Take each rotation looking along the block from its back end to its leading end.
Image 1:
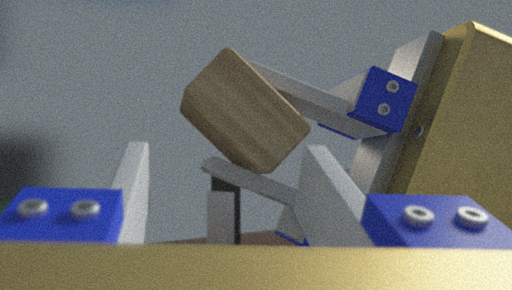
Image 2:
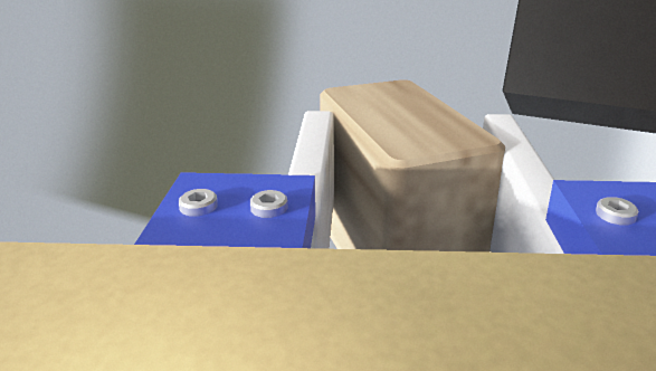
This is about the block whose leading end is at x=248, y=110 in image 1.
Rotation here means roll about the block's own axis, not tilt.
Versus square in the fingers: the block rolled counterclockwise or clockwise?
counterclockwise
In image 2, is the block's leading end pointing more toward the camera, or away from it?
away
